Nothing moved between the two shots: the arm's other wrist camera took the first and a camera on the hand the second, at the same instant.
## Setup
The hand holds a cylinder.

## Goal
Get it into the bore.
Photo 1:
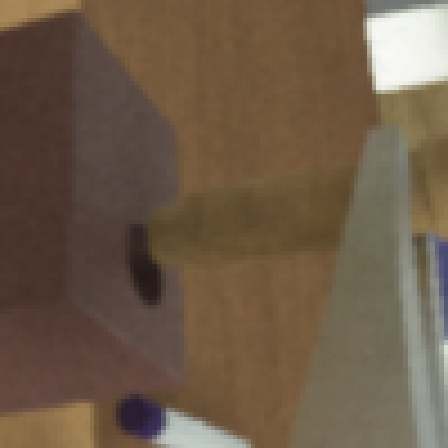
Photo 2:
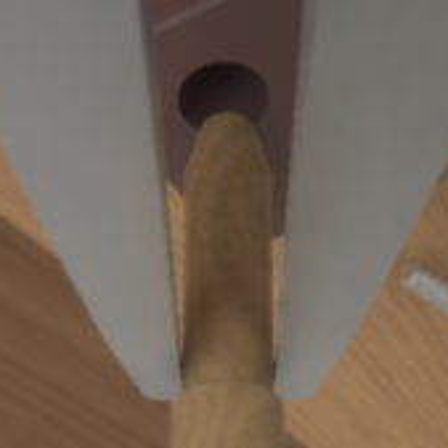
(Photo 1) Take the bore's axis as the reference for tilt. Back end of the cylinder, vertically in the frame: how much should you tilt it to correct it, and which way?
2°, up
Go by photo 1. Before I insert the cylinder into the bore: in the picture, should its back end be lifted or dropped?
Lifted
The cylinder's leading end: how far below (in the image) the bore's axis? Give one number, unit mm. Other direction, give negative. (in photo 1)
-3
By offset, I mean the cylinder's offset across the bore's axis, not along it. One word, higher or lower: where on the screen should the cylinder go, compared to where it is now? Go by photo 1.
lower
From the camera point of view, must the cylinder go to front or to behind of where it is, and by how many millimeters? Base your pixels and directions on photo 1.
To front, 4 mm
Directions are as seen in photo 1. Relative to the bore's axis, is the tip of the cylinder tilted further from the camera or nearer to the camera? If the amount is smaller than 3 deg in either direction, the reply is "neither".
neither
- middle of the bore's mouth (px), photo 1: (145, 265)
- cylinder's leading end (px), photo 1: (156, 240)
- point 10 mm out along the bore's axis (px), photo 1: (206, 252)
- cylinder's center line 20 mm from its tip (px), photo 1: (281, 217)
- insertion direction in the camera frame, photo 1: [-0.96, 0.22, 0.15]
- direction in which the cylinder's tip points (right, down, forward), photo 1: [-0.97, 0.19, 0.13]
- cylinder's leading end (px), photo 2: (227, 134)
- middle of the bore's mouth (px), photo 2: (223, 100)
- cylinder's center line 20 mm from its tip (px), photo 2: (227, 256)
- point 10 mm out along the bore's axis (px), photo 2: (225, 161)
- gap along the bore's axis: 1 mm
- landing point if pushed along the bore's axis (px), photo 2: (227, 126)
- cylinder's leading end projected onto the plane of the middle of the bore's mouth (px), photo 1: (149, 242)
